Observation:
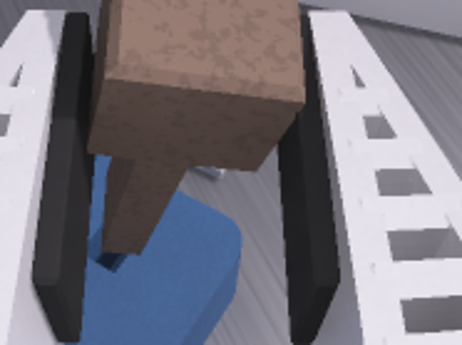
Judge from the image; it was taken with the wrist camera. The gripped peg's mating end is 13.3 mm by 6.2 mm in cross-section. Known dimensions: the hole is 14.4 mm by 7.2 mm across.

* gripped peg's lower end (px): (122, 214)
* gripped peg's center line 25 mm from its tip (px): (150, 147)
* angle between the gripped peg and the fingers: 82°
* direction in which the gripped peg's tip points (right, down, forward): [-0.21, 0.56, 0.80]
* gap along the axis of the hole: 12.3 mm
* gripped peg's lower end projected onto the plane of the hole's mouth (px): (127, 248)

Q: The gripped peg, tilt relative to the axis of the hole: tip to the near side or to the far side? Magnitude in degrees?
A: 10° to the far side

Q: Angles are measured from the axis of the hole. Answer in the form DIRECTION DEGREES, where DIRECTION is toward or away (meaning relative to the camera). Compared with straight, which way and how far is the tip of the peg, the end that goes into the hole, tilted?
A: away 10

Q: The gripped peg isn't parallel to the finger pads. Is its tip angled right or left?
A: left

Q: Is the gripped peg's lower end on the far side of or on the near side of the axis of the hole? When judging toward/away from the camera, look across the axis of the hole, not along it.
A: near side

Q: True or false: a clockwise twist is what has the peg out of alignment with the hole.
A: False

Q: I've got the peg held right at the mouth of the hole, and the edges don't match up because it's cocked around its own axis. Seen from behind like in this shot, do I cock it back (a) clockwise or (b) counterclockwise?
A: a

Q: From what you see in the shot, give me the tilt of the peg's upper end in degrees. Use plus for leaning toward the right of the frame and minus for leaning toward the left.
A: 11°

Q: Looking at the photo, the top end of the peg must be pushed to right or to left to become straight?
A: left
